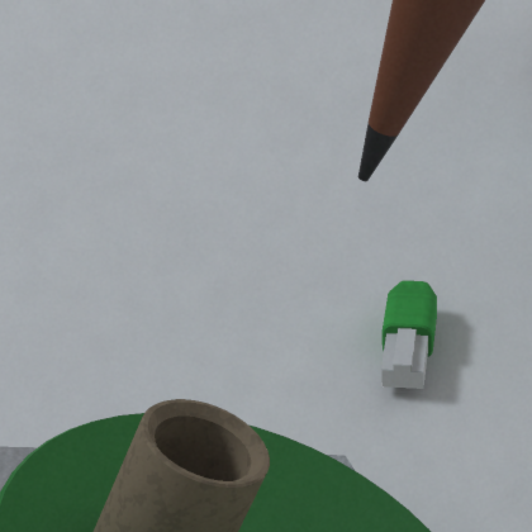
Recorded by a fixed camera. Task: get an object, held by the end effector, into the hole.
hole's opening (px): [207, 440]
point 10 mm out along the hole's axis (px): [226, 398]
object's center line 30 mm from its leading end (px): [427, 20]

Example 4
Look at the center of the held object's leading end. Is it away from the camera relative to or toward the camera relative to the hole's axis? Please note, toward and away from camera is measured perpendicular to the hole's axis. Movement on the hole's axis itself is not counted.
toward

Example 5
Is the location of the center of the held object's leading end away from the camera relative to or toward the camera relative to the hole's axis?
toward
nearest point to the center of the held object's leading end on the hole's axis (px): [335, 160]
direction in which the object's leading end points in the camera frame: [-0.36, 0.77, 0.52]

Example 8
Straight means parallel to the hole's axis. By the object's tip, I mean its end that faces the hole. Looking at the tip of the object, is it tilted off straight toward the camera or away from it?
Away

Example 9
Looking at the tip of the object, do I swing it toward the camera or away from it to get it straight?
Toward
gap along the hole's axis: 61.5 mm

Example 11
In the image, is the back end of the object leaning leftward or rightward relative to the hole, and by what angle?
Leftward, 3°

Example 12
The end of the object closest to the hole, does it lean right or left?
It leans right.
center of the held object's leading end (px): [363, 178]
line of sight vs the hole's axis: 57 deg
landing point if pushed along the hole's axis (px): [231, 457]
